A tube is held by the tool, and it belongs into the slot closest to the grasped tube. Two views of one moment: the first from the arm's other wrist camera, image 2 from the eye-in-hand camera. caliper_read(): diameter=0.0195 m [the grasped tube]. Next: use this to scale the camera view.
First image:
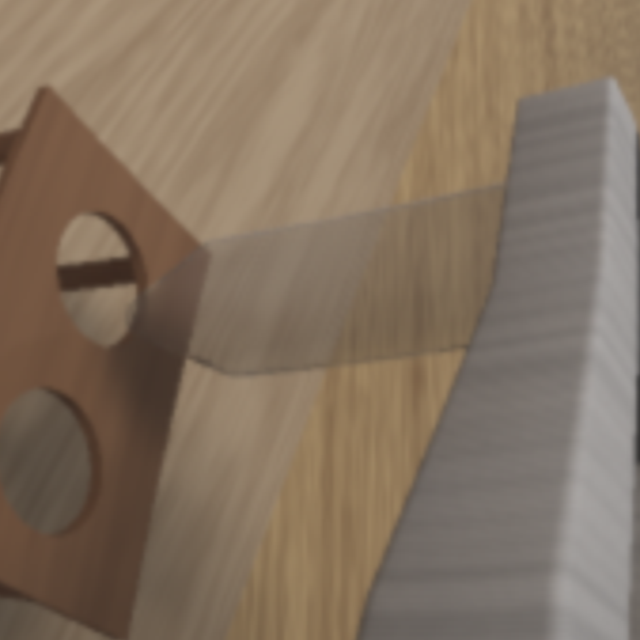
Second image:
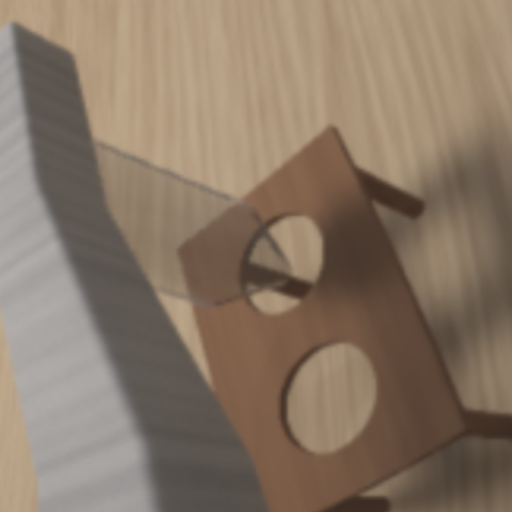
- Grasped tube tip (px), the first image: (135, 319)
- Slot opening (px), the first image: (104, 278)
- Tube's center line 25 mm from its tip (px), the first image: (274, 301)
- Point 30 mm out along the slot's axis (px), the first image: (266, 256)
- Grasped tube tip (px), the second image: (281, 273)
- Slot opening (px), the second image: (279, 263)
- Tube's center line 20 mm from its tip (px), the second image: (211, 249)
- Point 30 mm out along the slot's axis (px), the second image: (176, 224)
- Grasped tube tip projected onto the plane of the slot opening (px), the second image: (299, 279)
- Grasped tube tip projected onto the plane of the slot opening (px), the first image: (106, 321)

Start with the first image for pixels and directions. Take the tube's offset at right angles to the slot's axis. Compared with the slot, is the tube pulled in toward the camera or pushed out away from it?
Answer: Pulled in

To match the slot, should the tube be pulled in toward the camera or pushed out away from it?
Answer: Pushed out

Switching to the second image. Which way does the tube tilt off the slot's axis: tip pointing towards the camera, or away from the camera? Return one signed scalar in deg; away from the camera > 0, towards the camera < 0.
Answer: 0
